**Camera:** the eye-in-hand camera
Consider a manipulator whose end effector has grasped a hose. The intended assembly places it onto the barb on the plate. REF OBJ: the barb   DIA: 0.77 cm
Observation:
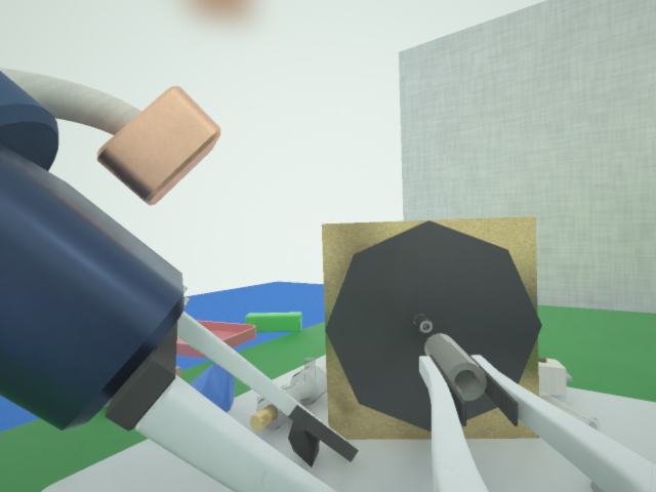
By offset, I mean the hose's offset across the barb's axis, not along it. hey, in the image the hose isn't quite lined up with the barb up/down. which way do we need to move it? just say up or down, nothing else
up
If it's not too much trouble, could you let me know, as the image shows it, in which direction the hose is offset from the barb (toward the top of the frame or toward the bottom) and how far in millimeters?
Toward the bottom of the frame, 2.6 mm
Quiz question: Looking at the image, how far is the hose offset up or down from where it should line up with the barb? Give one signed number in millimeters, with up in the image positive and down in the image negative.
-2.6 mm
